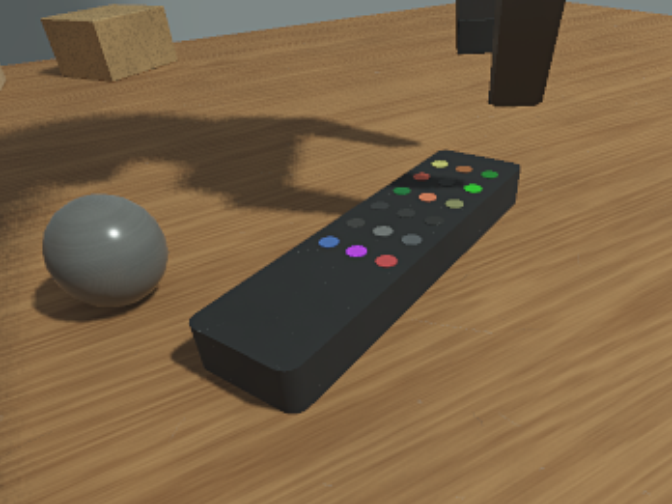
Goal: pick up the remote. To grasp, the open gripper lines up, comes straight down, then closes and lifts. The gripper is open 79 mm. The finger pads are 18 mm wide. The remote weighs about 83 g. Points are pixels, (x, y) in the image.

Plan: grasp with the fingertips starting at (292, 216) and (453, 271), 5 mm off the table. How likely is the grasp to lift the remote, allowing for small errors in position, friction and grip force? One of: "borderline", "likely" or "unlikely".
likely
